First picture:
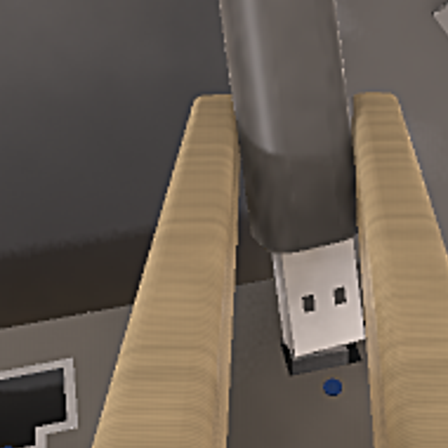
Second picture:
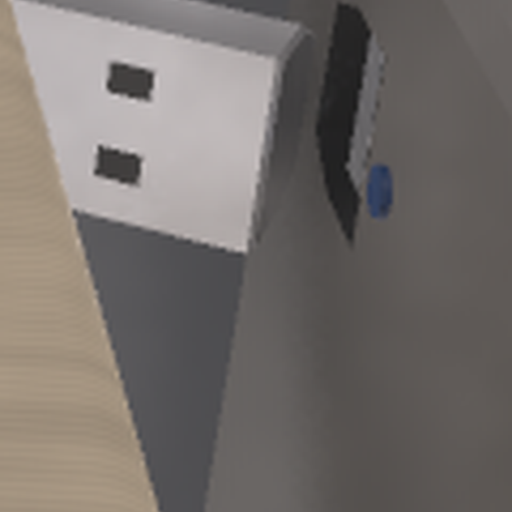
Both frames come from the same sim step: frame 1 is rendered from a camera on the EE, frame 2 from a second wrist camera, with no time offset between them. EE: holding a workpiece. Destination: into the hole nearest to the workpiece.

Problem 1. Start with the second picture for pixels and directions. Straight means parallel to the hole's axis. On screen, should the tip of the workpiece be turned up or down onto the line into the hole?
up
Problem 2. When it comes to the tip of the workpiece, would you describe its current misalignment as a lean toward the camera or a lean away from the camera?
Toward
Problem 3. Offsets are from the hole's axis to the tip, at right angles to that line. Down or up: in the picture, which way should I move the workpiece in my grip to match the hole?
up
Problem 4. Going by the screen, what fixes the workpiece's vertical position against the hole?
Bring it higher
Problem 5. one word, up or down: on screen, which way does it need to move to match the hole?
up
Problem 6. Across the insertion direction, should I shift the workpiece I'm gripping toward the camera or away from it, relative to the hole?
I should shift it away from the camera.
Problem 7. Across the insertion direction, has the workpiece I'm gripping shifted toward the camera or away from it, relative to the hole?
It has shifted toward the camera.
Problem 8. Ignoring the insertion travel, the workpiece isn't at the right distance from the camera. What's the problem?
It's too close to the camera.
